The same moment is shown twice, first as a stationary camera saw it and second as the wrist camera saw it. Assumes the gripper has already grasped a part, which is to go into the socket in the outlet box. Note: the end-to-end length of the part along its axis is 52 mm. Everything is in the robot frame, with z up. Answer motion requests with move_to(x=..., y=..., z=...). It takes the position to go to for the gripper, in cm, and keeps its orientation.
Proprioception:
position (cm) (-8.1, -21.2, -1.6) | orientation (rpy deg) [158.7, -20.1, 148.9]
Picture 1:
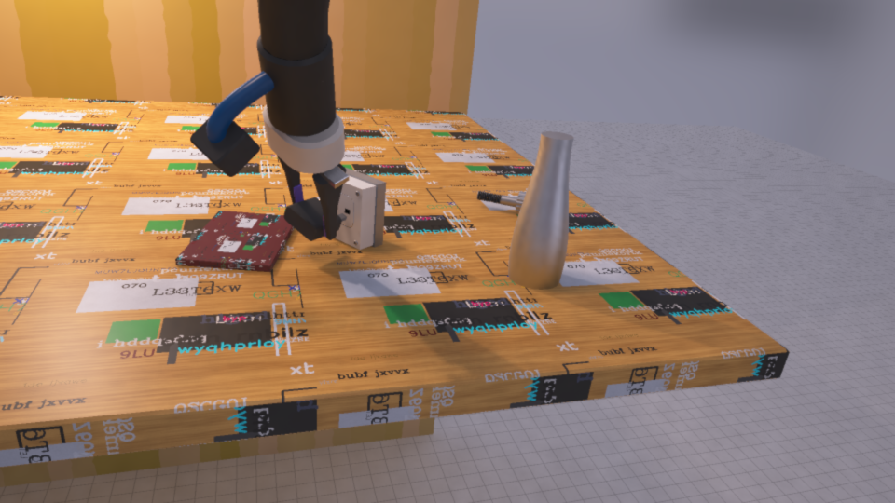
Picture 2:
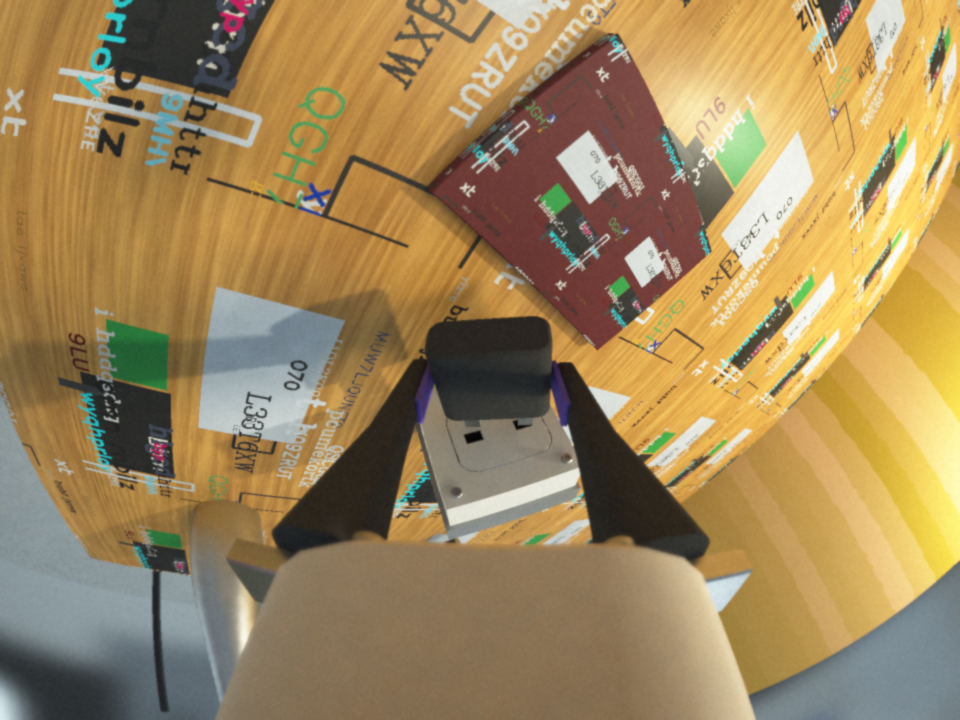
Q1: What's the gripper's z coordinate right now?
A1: -1.6 cm
